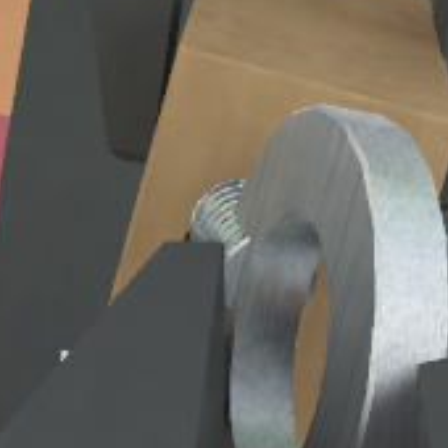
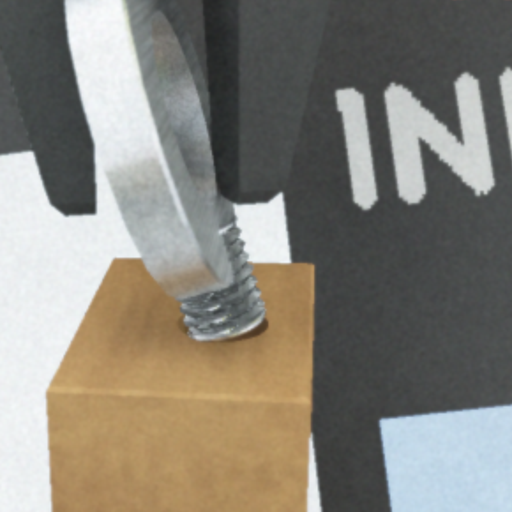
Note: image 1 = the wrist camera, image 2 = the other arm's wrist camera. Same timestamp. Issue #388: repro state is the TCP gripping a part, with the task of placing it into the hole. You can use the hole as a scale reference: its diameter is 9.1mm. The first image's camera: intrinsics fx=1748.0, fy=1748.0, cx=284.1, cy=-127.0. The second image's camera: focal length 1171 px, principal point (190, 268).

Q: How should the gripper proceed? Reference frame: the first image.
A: Swing the part's back end 17° left and 2° toward the camera, pivoting on its leading end. Move the part 3.9 mm away from the camera. Then push it straight in.
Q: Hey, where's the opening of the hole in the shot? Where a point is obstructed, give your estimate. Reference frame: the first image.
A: (234, 262)
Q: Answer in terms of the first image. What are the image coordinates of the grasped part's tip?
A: (236, 222)
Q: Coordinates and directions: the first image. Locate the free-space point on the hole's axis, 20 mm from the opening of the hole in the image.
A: (218, 369)
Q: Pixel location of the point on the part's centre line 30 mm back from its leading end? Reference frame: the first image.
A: (347, 417)
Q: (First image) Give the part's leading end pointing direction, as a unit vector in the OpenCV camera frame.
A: [-0.26, -0.22, 0.94]
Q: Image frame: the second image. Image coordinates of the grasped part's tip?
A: (228, 325)
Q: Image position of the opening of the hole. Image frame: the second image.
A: (222, 323)
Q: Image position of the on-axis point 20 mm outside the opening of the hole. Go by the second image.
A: (224, 126)
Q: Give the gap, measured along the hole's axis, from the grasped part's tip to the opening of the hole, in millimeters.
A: 1.4 mm
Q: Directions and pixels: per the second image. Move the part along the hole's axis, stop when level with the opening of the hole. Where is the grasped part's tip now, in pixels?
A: (228, 338)
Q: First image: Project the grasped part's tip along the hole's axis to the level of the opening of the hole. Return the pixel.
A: (237, 216)
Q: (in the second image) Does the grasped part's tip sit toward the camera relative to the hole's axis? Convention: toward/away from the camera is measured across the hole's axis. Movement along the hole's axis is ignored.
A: yes
